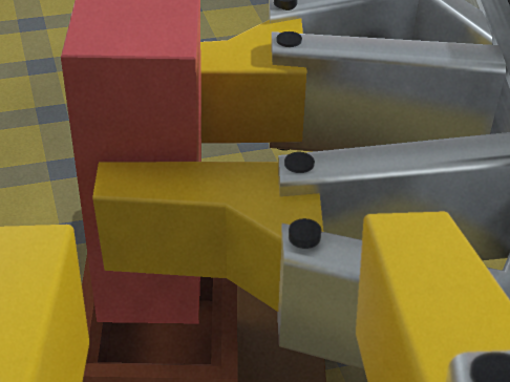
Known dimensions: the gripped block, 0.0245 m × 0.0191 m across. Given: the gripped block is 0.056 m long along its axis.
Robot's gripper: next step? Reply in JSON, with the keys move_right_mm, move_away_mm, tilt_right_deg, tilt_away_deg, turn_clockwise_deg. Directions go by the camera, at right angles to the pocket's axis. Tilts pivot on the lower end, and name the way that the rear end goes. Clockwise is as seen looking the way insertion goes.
{"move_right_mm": 0.9, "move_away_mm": -0.1, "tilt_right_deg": 0, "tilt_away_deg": 0, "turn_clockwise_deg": 0}

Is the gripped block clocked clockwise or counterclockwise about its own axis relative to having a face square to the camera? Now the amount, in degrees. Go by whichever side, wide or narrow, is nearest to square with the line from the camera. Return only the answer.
Clockwise, 6°
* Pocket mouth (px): (158, 305)
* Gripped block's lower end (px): (151, 277)
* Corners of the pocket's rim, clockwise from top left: (110, 257), (213, 259), (211, 357), (96, 355)
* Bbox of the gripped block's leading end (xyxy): [97, 235, 201, 324]
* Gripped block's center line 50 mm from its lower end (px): (137, 51)
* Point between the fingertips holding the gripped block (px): (111, 152)
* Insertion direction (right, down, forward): [-0.02, 0.69, 0.73]
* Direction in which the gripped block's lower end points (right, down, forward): [-0.01, 0.69, 0.73]
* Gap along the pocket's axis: 8 mm
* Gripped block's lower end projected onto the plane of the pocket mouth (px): (153, 305)
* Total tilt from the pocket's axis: 0°
